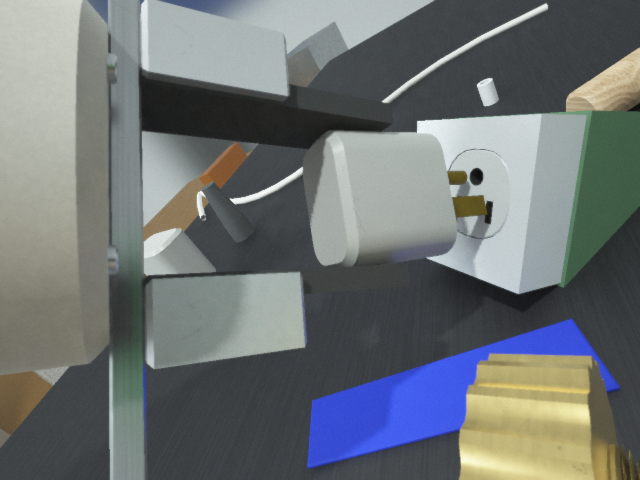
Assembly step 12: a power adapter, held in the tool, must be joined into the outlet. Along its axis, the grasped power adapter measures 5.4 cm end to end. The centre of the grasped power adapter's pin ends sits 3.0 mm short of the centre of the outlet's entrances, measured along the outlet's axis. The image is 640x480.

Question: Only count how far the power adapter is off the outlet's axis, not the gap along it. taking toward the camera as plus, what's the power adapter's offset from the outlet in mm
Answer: -0.8 mm

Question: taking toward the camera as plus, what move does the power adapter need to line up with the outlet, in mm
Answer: +0.8 mm

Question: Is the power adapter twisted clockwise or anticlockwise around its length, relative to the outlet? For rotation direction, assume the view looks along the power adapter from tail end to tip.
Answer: Anticlockwise

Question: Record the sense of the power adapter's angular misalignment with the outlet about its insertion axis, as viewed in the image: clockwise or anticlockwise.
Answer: anticlockwise

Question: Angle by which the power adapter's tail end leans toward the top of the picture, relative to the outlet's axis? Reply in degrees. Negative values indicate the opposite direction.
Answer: +1

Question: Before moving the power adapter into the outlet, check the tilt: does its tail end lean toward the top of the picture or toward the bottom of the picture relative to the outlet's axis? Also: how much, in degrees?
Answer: 1° up
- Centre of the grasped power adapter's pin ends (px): x=466, y=194
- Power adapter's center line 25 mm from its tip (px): x=407, y=198
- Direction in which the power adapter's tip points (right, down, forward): [0.89, -0.10, 0.44]
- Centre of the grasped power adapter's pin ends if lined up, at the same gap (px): x=468, y=195
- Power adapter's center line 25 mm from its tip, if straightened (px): x=406, y=200
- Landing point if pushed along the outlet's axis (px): x=472, y=193
